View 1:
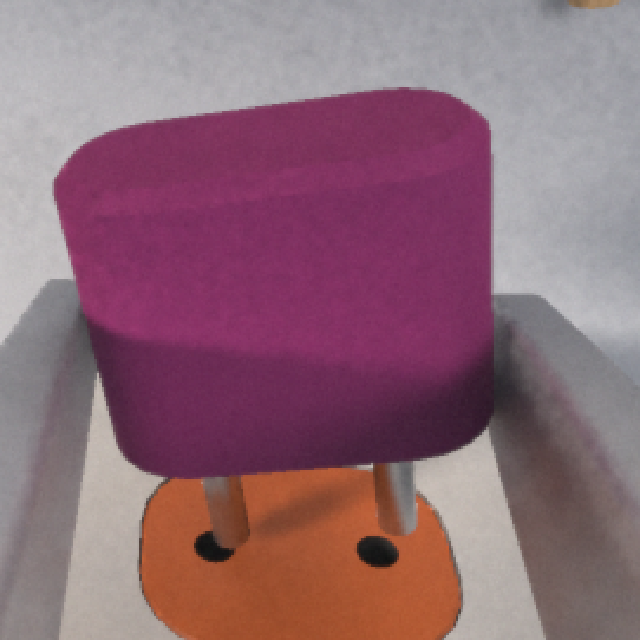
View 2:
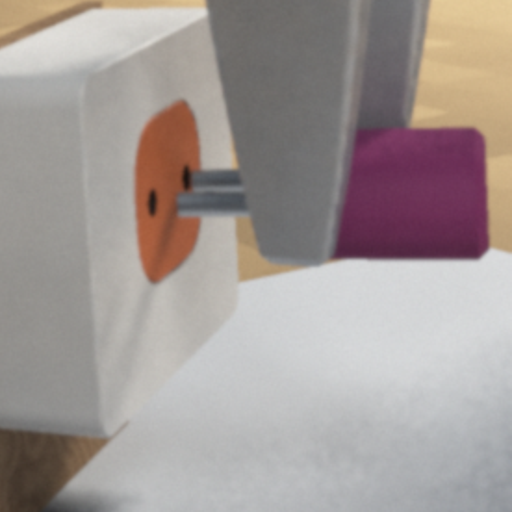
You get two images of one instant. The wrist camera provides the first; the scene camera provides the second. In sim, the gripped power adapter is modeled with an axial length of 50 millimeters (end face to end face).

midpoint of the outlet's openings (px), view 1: (295, 548)
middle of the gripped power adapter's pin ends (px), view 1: (313, 531)
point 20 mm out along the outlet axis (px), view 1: (309, 417)
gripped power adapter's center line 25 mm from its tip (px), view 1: (291, 359)
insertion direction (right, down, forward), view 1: [0.01, 0.86, 0.51]
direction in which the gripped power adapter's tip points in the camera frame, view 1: [0.18, 0.85, 0.49]
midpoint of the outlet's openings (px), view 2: (169, 190)
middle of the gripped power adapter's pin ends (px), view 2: (183, 192)
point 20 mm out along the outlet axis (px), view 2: (282, 194)
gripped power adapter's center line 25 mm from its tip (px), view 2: (330, 192)
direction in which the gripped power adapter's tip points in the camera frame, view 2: [-0.95, 0.04, 0.30]
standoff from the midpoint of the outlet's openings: 3.1 mm
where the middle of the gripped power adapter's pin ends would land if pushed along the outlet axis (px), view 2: (166, 192)
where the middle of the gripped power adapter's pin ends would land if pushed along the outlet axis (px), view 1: (311, 550)
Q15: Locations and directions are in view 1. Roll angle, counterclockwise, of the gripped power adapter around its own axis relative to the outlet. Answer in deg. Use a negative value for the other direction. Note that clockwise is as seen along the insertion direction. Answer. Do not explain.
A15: -1
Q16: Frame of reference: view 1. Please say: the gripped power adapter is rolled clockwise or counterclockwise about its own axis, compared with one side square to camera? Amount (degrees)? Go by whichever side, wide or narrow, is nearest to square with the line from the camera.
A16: clockwise, 1°
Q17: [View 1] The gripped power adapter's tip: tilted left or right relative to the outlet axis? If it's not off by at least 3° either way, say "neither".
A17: right
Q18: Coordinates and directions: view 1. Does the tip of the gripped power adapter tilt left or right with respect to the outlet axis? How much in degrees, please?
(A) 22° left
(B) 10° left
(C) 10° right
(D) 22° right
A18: C
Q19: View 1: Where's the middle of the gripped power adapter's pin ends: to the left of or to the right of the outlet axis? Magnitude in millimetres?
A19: right, 1.8 mm
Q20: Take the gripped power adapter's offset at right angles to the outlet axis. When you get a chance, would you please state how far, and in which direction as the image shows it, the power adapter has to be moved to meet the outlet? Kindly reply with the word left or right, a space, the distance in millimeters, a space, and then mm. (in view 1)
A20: left 1.8 mm
